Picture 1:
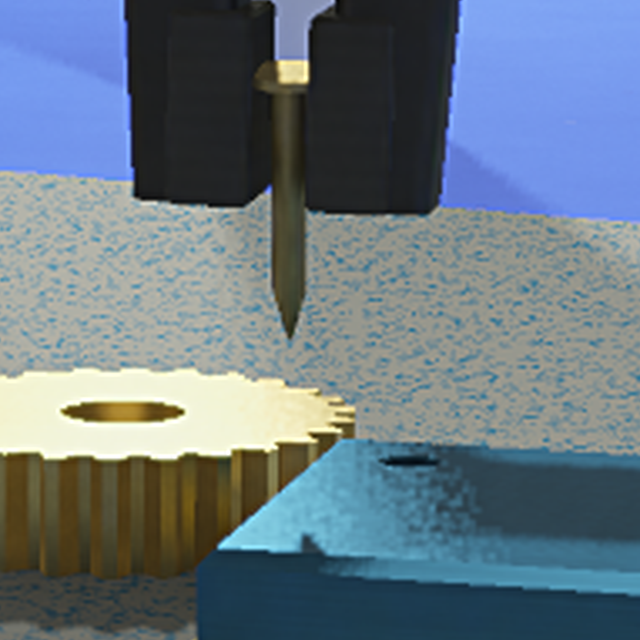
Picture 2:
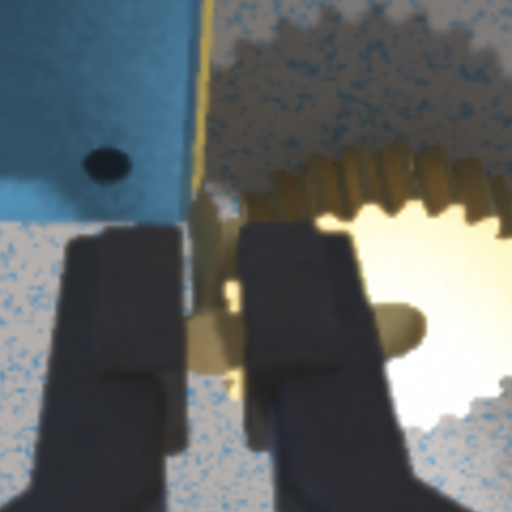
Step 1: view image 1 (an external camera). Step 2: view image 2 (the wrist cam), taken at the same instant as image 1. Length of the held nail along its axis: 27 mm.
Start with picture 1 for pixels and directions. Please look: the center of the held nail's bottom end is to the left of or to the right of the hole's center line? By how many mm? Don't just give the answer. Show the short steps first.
Leading end at [290, 339], hole at [410, 461]
Gap along the axis ≈ 13.2 mm
Pushed straight in, it lands at [288, 473]
Its miss has a component of 121.1 px to the left
Scale that way ≈ 10.24 px/mm
Offset = 121.1 / 10.24 = 11.8 mm
=> left, 11.8 mm

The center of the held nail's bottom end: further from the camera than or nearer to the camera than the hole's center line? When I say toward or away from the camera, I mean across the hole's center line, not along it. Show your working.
Picture 1: leading end at [290, 339], hole at [410, 461]
Picture 2: leading end at [201, 186], hole at [107, 166]
Let g be the gap along the axis, d the offset away from picture 1's camera, and s the offset to the right in picture 1
s ≈ -11.8 mm
In picture 1 it looks 11.6 mm out along the axis: 0.98 g + 0.21 d = 11.6
In picture 2 it looks 2.2 mm out along the axis: 0.66 g + 0.73 d + 0.16 s = 2.2
Solving: g = 13.2 mm, d = -6.3 mm
=> nearer

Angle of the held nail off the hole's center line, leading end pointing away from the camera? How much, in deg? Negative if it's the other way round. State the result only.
+9

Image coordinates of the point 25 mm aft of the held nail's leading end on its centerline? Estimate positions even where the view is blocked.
[288, 89]

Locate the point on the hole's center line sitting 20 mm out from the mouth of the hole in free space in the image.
[413, 260]

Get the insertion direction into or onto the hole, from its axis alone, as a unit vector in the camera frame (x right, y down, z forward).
[-0.01, 0.98, 0.22]

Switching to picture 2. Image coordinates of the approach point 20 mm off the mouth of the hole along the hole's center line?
[107, 288]

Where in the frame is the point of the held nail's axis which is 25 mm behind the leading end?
[211, 333]

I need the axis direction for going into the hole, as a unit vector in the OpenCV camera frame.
[-0.01, -0.64, 0.77]

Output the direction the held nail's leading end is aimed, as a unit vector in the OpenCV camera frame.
[0.01, -0.51, 0.86]

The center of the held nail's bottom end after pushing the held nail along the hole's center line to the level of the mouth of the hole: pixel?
[195, 109]

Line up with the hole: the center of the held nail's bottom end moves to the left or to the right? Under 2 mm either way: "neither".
left

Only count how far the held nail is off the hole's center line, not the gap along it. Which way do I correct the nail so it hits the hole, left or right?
left

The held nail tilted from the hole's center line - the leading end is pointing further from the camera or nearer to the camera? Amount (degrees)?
further, 9°

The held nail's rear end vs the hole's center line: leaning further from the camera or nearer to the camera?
nearer
